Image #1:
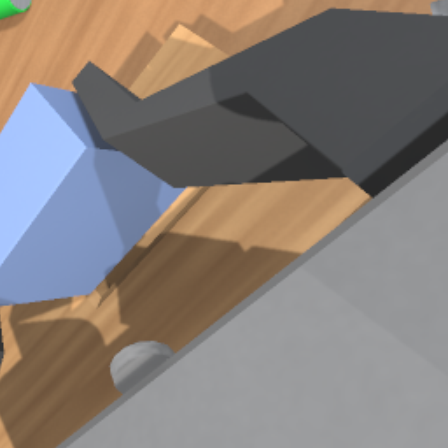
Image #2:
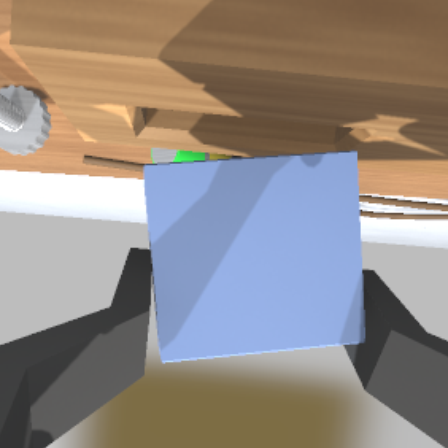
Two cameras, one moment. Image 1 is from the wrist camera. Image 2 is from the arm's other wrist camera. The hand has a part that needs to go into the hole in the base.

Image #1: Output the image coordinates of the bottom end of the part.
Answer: (121, 206)
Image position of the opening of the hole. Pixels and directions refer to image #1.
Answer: (129, 203)
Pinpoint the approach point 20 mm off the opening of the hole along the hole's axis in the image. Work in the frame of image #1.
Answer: (79, 188)
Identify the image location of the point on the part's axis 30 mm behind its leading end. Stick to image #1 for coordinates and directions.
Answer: (18, 205)
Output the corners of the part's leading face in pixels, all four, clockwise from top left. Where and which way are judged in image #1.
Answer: (156, 109), (211, 162), (90, 294), (53, 241)
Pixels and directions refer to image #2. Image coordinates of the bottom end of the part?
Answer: (243, 165)
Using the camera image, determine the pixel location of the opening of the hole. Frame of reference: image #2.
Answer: (244, 134)
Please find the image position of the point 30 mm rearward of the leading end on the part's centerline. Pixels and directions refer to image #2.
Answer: (253, 319)
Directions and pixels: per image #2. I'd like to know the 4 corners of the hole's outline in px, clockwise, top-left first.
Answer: (137, 110), (363, 132), (332, 154), (144, 136)
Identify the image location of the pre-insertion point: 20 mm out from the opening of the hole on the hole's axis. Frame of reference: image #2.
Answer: (234, 236)
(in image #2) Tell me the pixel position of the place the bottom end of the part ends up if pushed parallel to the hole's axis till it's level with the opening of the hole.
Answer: (246, 130)
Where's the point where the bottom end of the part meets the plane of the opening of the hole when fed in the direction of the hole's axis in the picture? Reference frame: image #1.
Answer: (136, 211)
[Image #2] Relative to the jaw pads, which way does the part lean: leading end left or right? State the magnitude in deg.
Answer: left, 10°
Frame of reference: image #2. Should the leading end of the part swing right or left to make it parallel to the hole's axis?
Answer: right
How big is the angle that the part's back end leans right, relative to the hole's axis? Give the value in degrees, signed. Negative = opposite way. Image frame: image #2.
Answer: 10
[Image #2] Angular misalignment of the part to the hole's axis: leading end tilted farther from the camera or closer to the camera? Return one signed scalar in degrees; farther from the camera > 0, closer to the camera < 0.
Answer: -1
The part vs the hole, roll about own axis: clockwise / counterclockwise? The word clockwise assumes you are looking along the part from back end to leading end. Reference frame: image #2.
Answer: clockwise
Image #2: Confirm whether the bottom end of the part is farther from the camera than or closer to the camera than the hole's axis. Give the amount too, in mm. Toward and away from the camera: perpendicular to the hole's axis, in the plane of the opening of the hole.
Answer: closer, 2.5 mm
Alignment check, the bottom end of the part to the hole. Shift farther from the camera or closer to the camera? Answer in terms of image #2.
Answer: farther
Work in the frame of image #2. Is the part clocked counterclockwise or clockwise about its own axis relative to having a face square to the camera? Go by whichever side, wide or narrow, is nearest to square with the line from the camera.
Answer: clockwise
